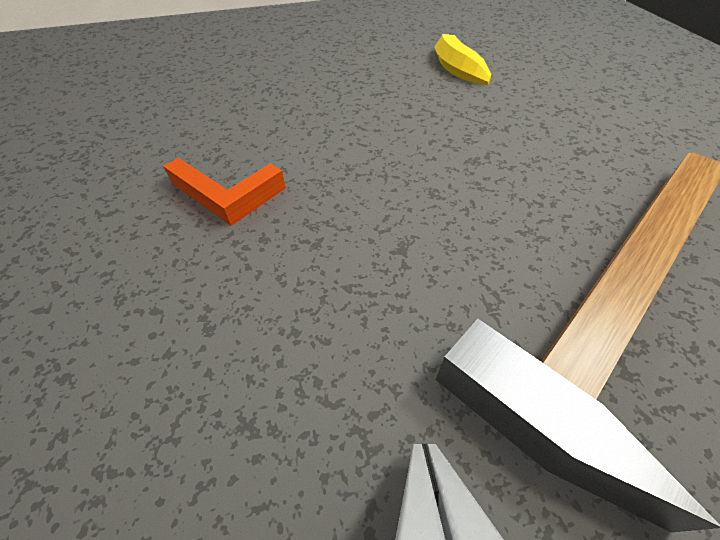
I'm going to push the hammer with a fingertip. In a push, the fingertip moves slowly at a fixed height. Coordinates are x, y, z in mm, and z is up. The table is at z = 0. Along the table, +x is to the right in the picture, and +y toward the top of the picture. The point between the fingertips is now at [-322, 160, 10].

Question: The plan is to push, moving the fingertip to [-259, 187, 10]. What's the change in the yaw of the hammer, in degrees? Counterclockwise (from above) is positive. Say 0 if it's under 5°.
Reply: 0

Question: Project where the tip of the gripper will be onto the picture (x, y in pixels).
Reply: [541, 396]

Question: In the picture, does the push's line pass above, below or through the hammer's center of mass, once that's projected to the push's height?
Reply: Through it

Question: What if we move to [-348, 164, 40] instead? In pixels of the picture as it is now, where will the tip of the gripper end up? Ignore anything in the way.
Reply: [367, 427]
